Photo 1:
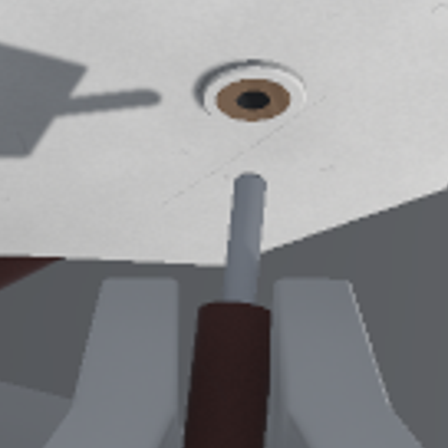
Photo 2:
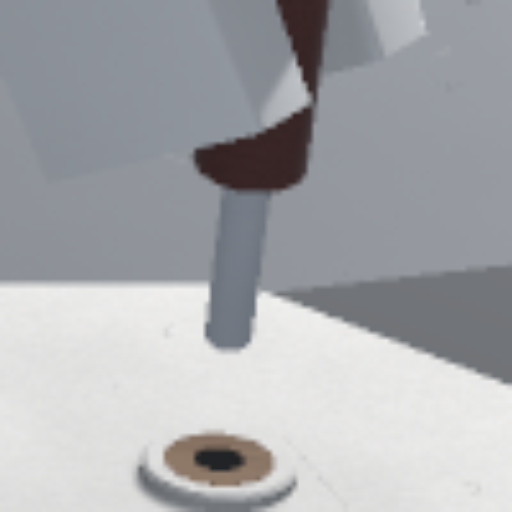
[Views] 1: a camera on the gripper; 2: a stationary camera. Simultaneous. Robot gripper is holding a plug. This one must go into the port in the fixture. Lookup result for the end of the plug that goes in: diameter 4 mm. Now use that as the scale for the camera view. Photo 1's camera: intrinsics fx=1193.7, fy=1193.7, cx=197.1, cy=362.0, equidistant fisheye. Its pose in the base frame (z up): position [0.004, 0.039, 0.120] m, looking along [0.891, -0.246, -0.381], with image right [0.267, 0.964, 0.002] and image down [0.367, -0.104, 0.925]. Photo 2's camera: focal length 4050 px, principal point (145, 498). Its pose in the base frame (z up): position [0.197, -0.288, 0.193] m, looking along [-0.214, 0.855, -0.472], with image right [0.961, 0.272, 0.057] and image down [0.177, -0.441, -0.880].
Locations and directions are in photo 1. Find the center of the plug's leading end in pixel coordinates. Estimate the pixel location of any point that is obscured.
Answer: (250, 177)

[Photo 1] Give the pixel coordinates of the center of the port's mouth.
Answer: (253, 100)

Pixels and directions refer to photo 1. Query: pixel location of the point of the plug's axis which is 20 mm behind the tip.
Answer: (235, 330)

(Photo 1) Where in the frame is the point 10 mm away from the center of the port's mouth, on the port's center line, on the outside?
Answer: (255, 166)

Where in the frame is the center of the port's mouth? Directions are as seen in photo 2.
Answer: (219, 459)

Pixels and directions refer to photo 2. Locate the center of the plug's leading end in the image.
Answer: (227, 342)

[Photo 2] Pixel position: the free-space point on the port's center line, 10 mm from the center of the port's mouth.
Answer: (227, 355)

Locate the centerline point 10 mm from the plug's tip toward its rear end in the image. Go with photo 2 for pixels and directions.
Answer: (239, 243)

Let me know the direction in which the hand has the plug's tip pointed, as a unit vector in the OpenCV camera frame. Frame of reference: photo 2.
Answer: [-0.09, 0.80, 0.60]

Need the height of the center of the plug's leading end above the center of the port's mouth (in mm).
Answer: 11.5

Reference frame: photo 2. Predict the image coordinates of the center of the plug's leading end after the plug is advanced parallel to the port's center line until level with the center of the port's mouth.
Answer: (218, 463)

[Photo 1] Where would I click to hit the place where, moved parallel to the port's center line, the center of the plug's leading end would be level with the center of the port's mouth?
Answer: (248, 101)

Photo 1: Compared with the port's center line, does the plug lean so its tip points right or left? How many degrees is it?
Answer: 7 degrees right

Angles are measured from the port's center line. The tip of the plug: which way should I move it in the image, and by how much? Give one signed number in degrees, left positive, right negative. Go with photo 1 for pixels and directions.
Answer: 7°

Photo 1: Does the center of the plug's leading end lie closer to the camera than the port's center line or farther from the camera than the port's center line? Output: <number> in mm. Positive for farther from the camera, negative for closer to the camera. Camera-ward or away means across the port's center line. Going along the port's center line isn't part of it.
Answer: +0.2

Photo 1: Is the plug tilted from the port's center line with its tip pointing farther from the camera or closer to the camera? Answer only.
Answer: closer

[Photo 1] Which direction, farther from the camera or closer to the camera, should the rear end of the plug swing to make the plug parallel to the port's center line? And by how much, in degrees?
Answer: 6 degrees closer
